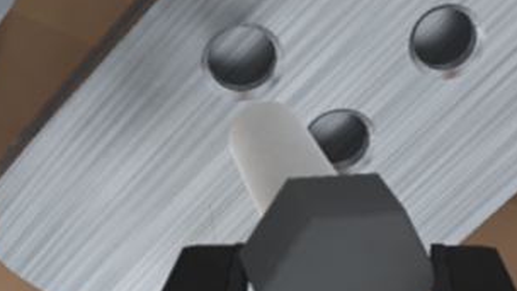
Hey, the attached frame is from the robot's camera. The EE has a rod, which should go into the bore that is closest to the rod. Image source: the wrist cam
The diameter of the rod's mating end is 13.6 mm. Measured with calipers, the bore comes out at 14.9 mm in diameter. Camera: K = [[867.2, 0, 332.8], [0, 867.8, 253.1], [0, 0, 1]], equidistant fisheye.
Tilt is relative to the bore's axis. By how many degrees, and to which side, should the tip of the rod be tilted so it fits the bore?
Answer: 6° to the right

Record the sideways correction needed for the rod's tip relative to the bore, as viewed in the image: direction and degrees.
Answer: Right, 6°

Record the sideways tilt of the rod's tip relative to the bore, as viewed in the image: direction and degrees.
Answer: Left, 6°

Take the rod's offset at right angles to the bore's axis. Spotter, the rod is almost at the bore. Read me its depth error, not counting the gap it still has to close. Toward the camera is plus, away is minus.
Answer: -1.5 mm

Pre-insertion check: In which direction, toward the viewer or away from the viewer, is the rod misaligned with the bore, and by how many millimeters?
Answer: Away from the viewer, 1.5 mm

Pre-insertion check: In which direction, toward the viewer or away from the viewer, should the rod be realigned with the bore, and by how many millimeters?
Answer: Toward the viewer, 1.5 mm
